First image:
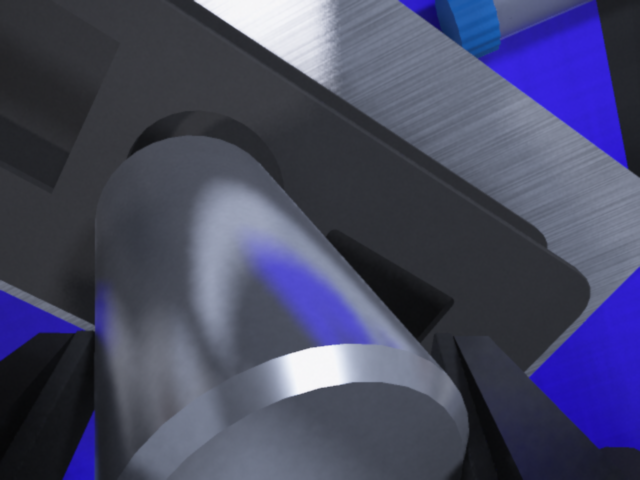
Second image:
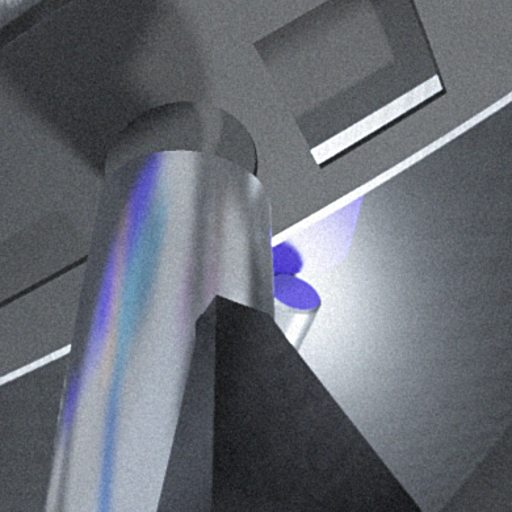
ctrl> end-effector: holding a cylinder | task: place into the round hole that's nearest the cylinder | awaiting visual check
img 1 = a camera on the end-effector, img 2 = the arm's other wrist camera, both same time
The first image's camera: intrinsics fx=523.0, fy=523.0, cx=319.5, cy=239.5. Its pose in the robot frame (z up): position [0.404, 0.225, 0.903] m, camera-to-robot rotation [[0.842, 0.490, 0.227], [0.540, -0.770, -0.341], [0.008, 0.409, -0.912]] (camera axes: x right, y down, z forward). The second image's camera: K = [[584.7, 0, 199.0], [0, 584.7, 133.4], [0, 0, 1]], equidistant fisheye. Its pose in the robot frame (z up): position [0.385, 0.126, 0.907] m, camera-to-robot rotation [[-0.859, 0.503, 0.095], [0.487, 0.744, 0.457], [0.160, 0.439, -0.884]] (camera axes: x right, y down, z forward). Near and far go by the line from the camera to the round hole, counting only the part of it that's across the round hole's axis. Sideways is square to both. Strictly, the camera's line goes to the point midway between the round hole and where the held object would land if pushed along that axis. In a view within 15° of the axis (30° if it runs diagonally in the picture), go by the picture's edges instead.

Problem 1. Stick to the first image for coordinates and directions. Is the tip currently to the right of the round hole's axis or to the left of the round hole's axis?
right
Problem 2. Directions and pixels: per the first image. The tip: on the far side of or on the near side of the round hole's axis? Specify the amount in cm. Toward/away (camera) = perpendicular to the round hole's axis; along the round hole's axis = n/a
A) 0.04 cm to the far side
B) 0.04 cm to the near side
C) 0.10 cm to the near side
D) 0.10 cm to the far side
D
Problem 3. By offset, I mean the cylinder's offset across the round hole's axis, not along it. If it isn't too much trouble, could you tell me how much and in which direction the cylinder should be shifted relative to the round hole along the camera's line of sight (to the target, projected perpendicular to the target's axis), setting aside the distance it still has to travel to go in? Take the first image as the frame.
1.0 mm toward the camera
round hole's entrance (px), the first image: (204, 191)
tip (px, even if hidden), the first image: (191, 220)
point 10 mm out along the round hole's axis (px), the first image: (193, 209)
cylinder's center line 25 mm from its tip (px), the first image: (219, 291)
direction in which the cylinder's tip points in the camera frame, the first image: [-0.36, -0.42, 0.83]
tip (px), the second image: (185, 203)
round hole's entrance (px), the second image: (182, 172)
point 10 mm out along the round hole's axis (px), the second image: (189, 199)
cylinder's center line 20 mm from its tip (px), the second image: (178, 296)
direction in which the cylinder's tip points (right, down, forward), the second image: [0.05, -0.69, 0.73]
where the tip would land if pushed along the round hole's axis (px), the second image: (177, 171)
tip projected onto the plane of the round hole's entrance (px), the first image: (204, 197)
